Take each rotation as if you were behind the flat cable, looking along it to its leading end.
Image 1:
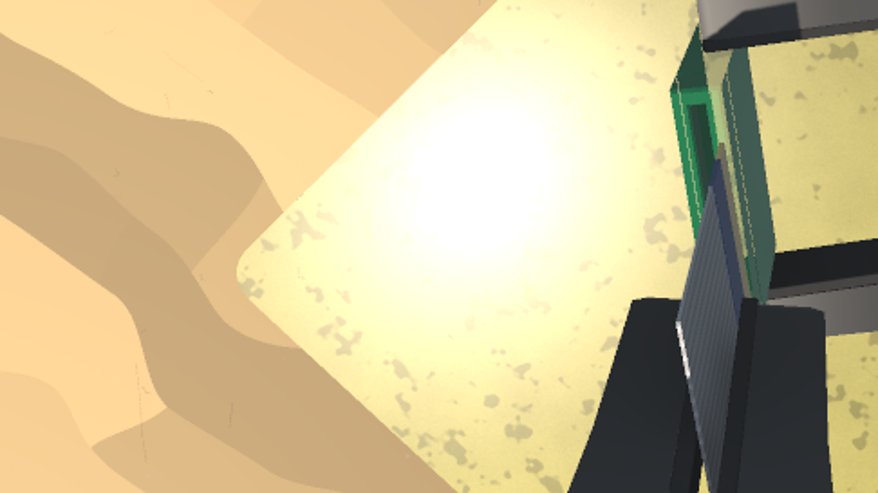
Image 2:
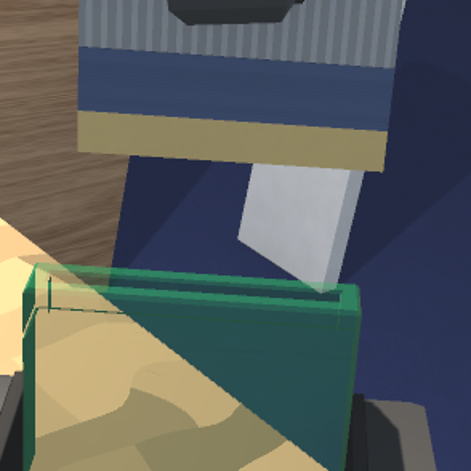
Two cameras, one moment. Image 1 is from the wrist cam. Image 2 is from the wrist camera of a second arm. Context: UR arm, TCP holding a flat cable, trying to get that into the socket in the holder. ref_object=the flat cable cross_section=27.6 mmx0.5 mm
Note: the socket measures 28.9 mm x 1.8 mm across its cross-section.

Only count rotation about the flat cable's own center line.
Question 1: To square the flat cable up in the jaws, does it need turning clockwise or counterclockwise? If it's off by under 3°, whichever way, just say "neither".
clockwise
